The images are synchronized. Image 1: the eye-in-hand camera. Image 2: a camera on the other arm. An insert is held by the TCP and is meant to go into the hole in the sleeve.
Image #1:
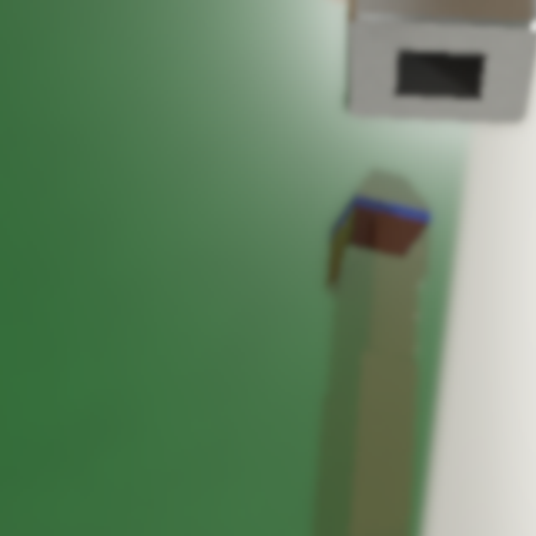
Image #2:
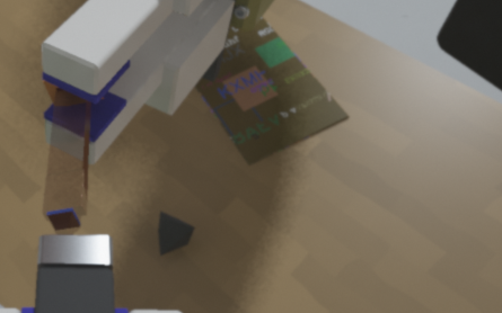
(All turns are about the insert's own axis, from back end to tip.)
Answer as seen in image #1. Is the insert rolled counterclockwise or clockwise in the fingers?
clockwise
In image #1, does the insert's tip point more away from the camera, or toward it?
away
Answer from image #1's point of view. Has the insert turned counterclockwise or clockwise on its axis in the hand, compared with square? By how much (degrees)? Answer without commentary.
clockwise, 18°
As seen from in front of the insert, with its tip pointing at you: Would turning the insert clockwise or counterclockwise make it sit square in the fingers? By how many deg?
clockwise, 18°
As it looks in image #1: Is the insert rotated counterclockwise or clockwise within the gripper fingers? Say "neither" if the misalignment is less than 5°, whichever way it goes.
clockwise
